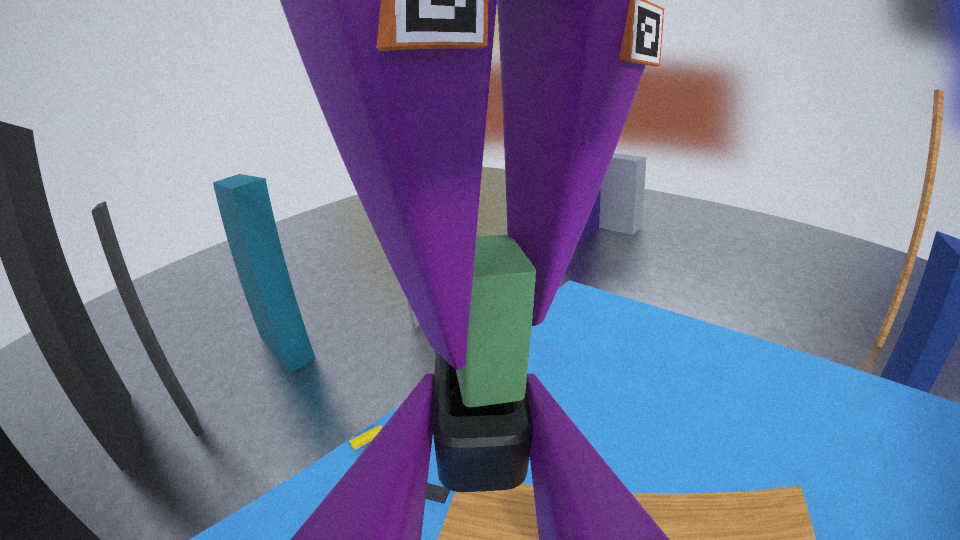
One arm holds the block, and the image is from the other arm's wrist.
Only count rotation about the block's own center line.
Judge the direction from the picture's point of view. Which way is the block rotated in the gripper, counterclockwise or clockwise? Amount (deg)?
clockwise, 29 deg

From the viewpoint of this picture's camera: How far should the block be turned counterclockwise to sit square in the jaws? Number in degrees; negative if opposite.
29
